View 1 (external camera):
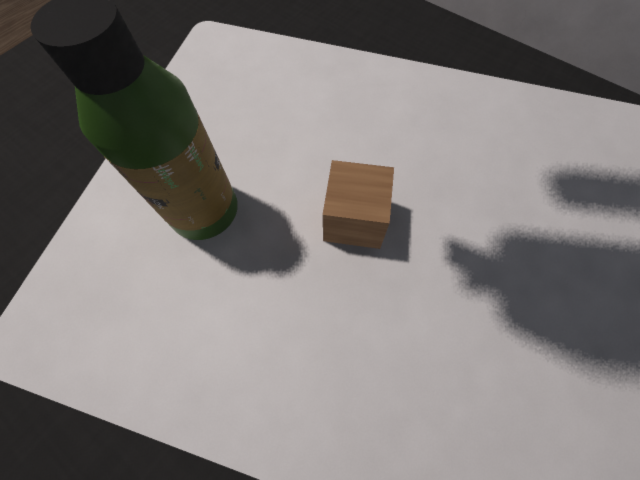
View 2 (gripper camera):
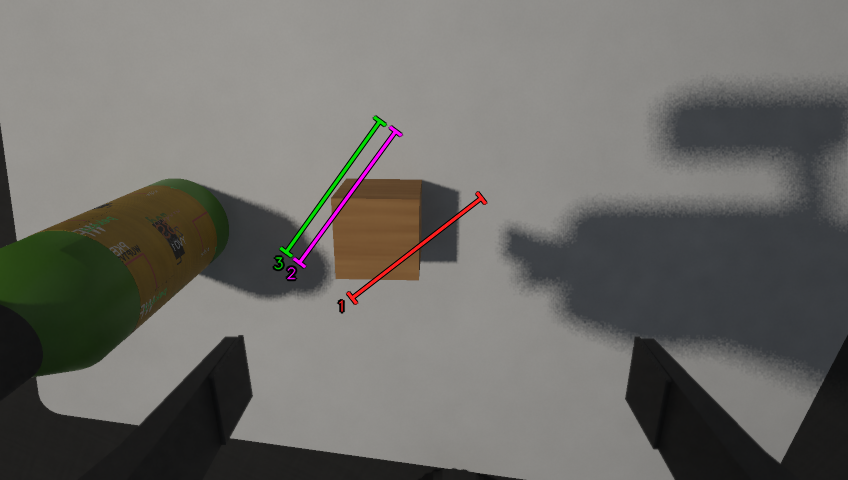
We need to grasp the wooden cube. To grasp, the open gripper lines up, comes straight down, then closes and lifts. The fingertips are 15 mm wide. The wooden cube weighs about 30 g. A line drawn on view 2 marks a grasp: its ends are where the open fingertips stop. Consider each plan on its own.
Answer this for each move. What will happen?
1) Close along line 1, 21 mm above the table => It slips out as the fingers close.
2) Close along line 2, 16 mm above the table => It slips out as the fingers close.
